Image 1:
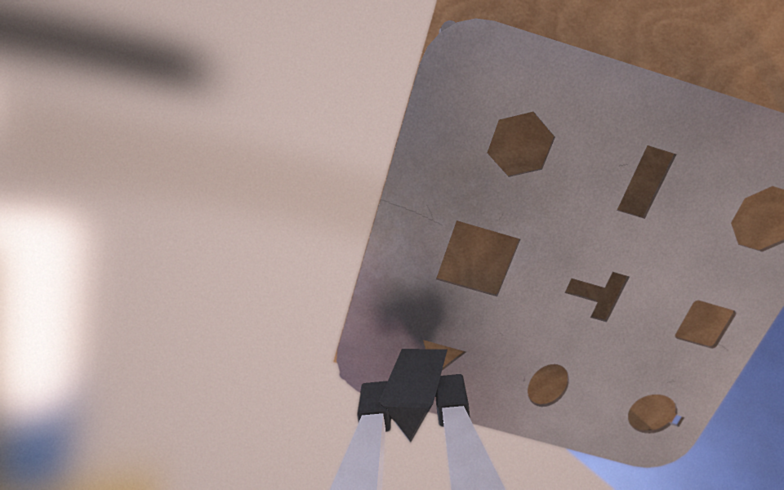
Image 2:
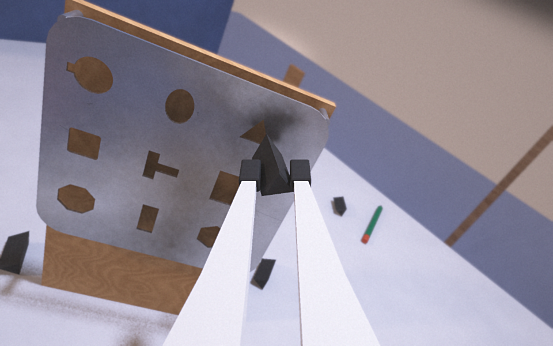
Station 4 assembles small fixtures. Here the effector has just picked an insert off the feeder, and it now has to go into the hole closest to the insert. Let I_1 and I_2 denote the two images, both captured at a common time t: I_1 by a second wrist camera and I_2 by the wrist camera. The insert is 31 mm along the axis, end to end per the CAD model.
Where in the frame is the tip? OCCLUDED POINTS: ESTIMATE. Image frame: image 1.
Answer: (426, 359)
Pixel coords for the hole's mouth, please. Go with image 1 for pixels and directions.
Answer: (440, 356)
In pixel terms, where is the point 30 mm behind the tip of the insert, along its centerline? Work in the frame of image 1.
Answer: (407, 415)
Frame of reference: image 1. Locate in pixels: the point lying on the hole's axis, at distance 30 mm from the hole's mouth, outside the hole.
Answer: (445, 414)
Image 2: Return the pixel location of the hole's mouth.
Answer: (256, 134)
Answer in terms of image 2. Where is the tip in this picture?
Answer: (266, 147)
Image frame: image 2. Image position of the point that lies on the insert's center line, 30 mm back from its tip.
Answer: (278, 185)
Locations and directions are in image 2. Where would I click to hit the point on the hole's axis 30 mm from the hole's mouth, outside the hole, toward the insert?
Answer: (255, 166)
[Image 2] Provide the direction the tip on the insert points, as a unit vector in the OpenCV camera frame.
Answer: [-0.21, -0.59, 0.78]
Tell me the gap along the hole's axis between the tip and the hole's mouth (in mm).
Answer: 6.8 mm
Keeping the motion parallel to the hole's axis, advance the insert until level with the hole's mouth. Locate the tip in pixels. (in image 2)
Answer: (266, 141)
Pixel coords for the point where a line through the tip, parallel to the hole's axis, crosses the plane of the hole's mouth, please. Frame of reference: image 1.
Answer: (425, 348)
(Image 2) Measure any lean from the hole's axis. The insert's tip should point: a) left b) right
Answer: b
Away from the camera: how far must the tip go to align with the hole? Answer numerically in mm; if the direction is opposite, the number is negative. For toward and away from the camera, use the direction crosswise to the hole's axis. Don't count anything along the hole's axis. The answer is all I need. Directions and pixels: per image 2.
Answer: -3.6
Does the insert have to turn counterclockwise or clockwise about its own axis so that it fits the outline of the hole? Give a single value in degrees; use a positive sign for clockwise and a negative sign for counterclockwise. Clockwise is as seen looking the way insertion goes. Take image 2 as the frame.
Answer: +23
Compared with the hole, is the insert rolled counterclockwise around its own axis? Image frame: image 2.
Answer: yes
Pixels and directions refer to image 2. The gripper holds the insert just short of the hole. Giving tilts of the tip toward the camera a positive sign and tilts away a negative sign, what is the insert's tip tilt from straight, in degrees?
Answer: +3°
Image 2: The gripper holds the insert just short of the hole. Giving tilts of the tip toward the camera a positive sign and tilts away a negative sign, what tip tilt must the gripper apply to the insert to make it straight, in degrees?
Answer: -3°
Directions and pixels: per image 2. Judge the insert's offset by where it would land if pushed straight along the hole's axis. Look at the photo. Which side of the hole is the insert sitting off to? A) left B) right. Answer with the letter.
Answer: B
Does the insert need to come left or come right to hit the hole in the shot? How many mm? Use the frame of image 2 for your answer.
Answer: Left, 5.1 mm
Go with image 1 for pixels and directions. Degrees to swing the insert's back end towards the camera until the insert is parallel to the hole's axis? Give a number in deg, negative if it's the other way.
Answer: -3
